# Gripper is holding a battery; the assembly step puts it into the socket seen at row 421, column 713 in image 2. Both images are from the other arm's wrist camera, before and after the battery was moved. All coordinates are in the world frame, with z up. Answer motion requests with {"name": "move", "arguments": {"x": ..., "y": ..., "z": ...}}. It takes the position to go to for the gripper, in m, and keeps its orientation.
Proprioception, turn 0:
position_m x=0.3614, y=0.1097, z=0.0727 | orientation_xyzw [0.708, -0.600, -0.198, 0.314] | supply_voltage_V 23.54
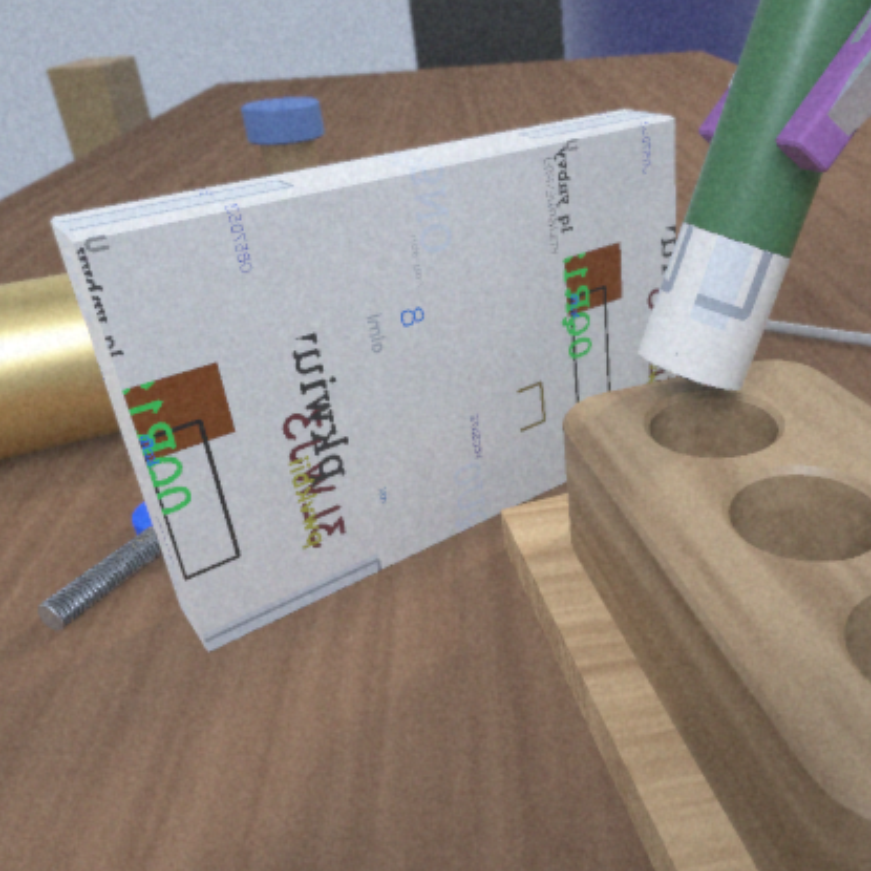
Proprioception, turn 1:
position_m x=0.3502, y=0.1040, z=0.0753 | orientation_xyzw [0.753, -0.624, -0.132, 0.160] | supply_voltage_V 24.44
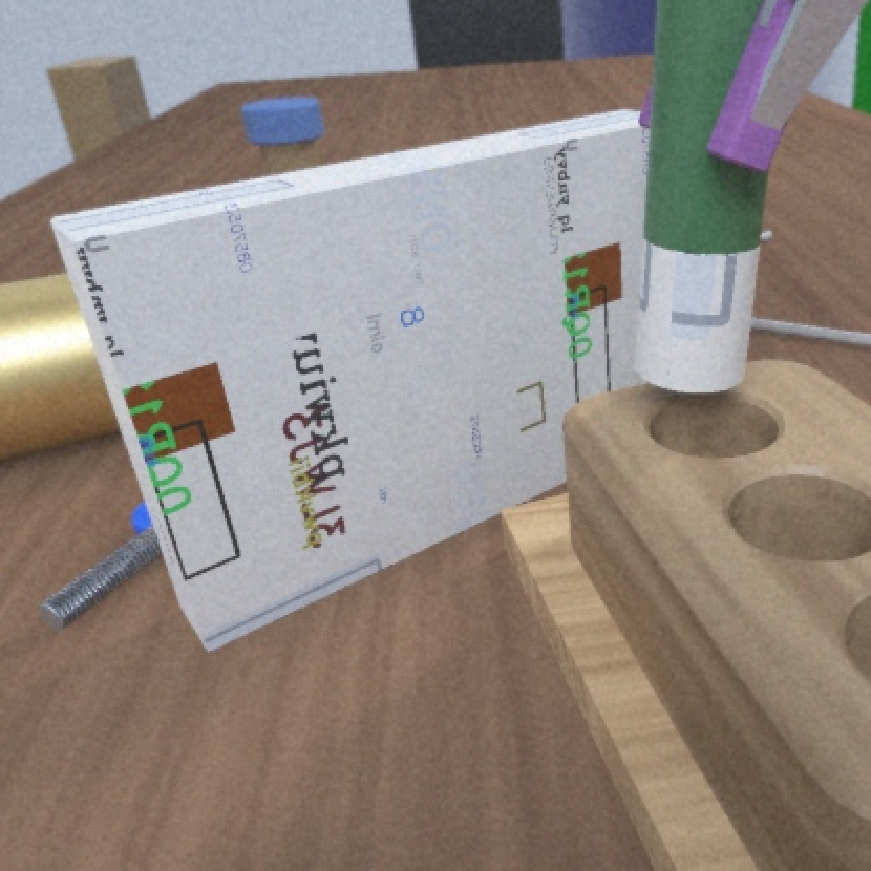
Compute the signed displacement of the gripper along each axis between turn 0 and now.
x=-0.0112, y=-0.0057, z=0.0026

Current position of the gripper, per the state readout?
x=0.3502, y=0.1040, z=0.0753

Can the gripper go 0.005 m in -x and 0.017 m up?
{"name": "move", "arguments": {"x": 0.3452, "y": 0.1040, "z": 0.0923}}

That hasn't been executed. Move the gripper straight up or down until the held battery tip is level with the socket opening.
{"name": "move", "arguments": {"x": 0.3502, "y": 0.1040, "z": 0.0706}}
